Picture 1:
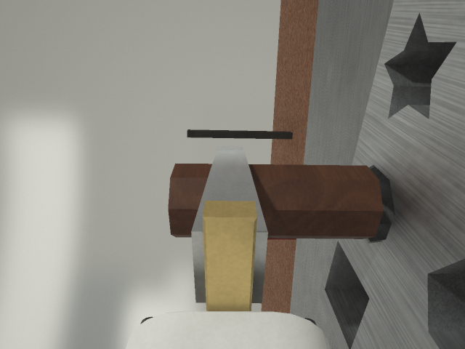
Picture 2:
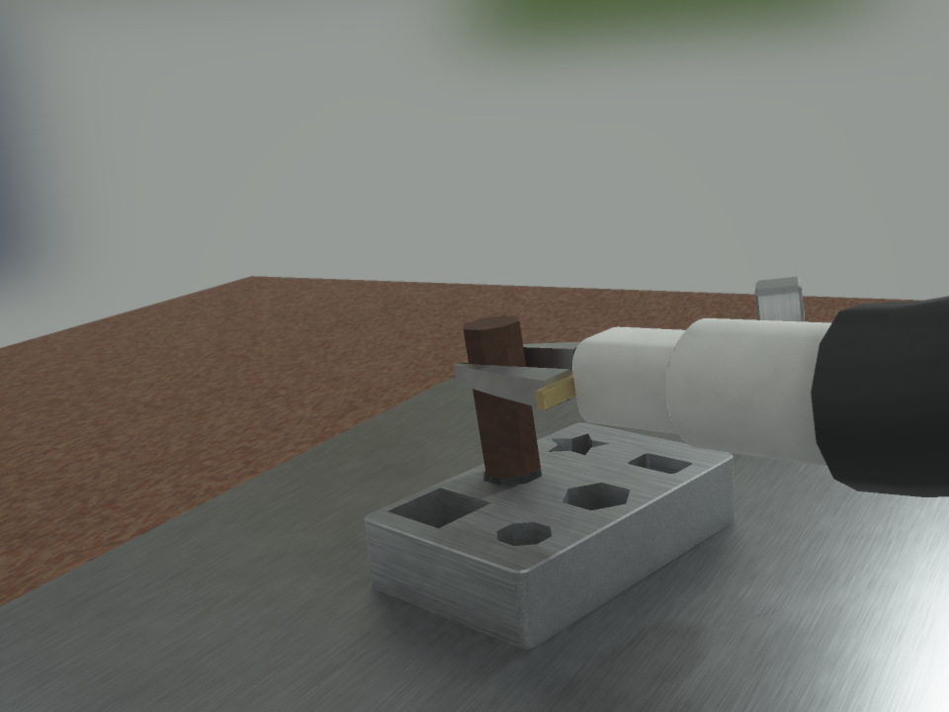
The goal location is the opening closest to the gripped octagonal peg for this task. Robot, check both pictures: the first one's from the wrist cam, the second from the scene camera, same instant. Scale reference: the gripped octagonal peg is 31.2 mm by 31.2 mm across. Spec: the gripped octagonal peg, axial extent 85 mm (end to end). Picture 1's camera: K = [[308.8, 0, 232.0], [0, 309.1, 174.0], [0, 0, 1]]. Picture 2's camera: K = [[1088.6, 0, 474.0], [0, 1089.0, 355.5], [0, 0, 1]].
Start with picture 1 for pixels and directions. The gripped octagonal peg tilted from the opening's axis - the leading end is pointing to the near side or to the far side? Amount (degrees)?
Near side, 4 degrees
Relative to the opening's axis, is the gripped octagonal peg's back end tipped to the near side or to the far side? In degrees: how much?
Far side, 4 degrees
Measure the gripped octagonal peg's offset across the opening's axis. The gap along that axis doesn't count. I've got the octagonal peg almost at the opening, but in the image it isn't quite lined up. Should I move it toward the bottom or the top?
bottom
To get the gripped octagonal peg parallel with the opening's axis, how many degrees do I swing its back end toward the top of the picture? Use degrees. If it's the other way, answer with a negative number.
-1
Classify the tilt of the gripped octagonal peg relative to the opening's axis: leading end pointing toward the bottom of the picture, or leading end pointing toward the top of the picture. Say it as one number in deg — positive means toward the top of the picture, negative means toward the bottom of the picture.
-1
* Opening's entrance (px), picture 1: [371, 204]
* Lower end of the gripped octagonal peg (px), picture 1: [364, 202]
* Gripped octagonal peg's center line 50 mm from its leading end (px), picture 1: [254, 201]
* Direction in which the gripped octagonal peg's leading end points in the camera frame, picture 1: [1.00, 0.01, 0.01]
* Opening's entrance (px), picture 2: [512, 473]
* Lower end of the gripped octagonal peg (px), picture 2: [513, 468]
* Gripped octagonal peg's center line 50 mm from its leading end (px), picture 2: [500, 384]
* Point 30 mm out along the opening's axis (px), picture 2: [508, 423]
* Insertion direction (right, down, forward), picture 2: [0.08, 0.96, 0.25]
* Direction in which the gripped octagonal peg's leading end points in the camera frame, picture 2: [0.15, 0.96, 0.23]
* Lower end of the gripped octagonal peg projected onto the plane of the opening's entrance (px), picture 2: [513, 473]
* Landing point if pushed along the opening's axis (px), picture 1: [371, 202]
